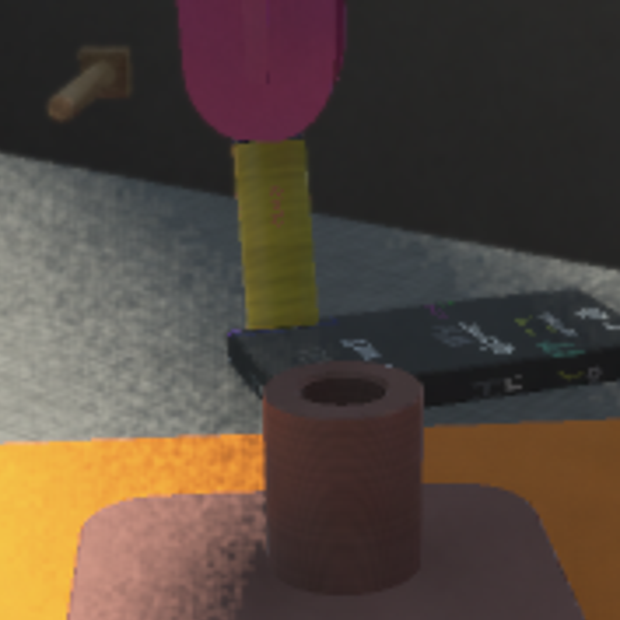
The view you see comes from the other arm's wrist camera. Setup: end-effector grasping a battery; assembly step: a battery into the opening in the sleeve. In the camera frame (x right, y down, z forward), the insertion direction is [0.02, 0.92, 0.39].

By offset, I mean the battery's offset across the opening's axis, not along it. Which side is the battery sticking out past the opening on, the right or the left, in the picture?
left
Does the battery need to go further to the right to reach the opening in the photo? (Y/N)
Y
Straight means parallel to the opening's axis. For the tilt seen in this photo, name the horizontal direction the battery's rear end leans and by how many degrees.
Left, 3°
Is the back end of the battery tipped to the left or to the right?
left
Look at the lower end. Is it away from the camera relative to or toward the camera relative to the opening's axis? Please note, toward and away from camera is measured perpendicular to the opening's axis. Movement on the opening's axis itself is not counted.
Away
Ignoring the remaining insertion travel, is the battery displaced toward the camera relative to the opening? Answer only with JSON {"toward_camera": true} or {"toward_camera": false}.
{"toward_camera": false}
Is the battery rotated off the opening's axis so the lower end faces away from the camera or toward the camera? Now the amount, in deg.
Toward, 18°
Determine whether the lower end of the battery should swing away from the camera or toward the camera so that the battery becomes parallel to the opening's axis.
Away
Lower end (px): [283, 328]
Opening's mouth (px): [342, 387]
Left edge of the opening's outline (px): [299, 388]
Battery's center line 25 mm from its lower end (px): [270, 156]
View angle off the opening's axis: 69°
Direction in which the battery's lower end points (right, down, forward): [0.08, 0.99, 0.09]
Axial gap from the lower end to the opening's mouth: 6.3 mm
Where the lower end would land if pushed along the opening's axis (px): [284, 368]
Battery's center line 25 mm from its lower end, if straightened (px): [279, 160]
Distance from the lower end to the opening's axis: 11.8 mm
